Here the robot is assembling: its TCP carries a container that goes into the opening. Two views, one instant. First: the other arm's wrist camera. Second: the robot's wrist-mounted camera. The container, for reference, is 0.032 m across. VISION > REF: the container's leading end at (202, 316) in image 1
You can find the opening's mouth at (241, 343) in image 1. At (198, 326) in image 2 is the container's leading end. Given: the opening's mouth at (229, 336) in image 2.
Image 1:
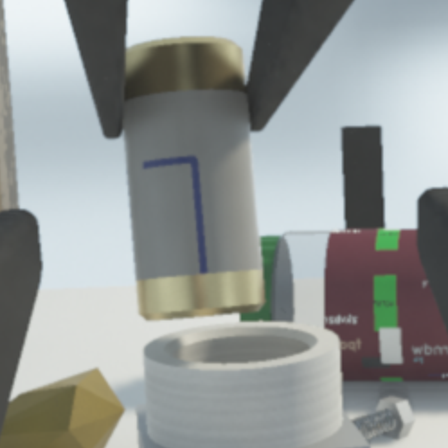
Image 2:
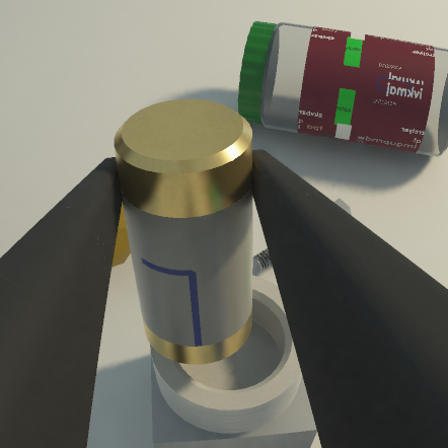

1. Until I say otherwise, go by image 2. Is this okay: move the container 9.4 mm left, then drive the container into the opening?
Not yet. That move goes the wrong way. Tilt the container's tail end 11 degrees toward the camera, pivoting on its lower end. Shift the container 9.4 mm right. Then guide it straight in.
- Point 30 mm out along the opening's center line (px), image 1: (235, 226)
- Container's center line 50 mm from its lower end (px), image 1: (185, 118)
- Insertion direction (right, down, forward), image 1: [0.04, 0.99, 0.13]
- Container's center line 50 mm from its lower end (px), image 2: (187, 192)
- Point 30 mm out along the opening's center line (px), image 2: (230, 283)
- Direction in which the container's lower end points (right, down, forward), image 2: [0.04, 0.84, 0.54]
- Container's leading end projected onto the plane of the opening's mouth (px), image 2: (199, 339)
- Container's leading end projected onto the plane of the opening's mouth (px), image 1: (204, 347)

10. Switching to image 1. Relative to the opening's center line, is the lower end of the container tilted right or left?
Right

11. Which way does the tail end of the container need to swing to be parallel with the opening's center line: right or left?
Right
